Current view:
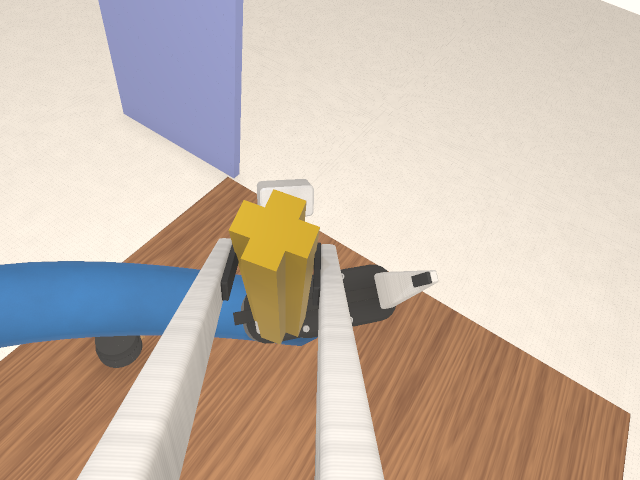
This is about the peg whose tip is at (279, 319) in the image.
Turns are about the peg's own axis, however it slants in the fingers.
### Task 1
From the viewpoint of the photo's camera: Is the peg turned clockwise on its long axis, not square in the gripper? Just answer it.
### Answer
Yes
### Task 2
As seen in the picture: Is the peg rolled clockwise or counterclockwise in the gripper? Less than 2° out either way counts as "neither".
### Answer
Clockwise
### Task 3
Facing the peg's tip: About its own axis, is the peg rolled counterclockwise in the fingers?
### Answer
Yes
